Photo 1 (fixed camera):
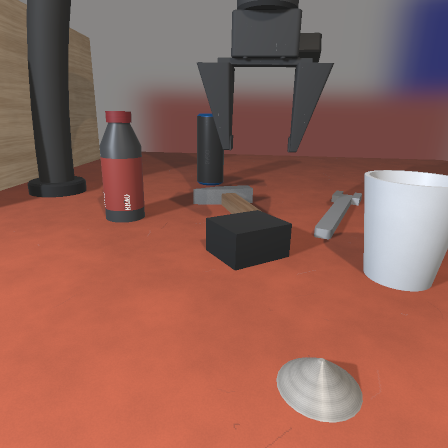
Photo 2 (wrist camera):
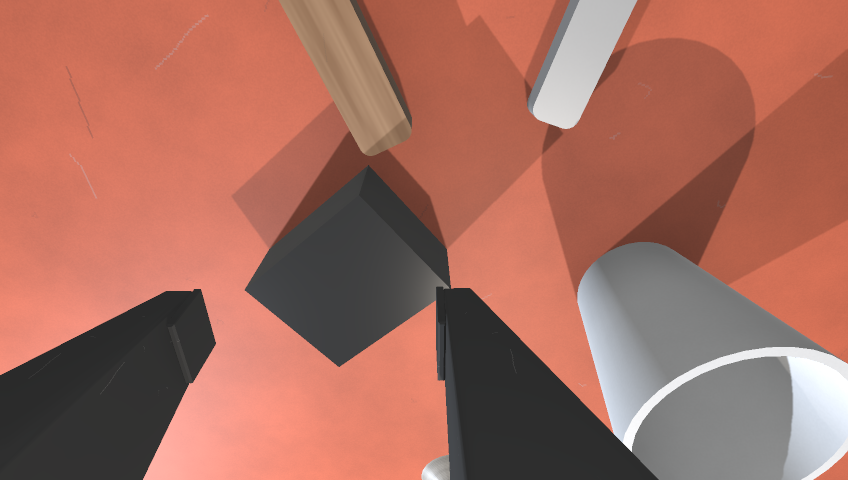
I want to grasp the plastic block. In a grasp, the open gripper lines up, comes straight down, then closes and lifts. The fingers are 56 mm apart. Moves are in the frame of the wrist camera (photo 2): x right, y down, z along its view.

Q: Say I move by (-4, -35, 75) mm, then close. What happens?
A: It slips out as the fingers close.
